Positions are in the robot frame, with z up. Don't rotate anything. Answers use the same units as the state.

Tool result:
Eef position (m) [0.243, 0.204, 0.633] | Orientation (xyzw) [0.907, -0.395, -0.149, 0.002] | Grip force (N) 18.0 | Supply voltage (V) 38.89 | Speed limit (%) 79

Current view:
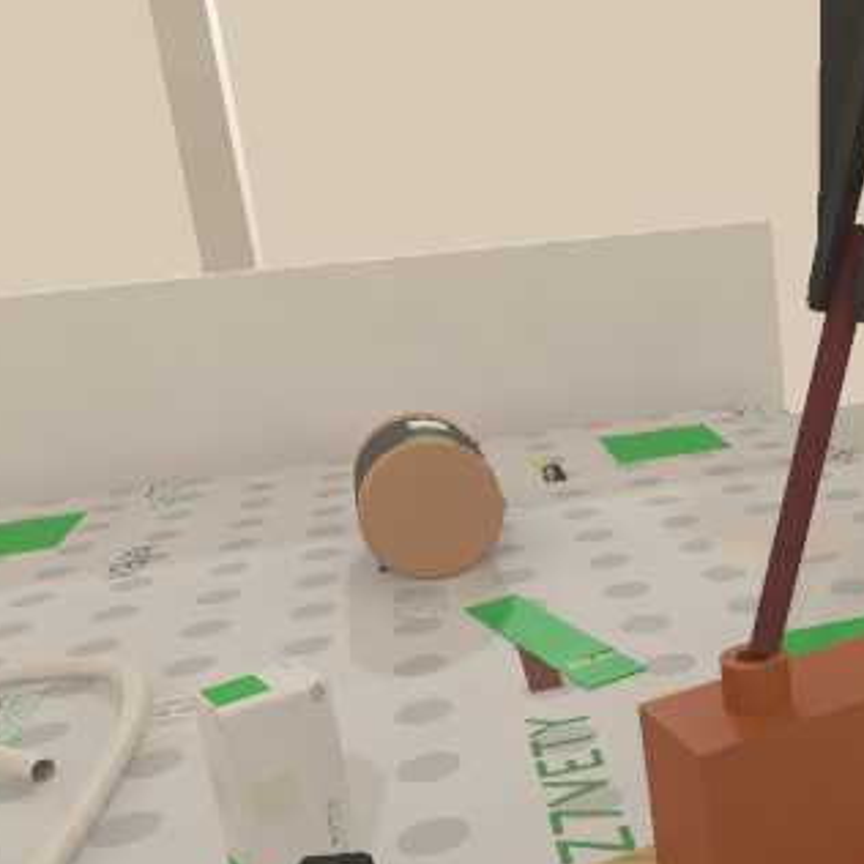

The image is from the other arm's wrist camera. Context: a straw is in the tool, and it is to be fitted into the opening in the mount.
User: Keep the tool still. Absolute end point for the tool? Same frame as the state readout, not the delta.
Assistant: [0.243, 0.204, 0.633]
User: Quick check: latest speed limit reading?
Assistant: 79%
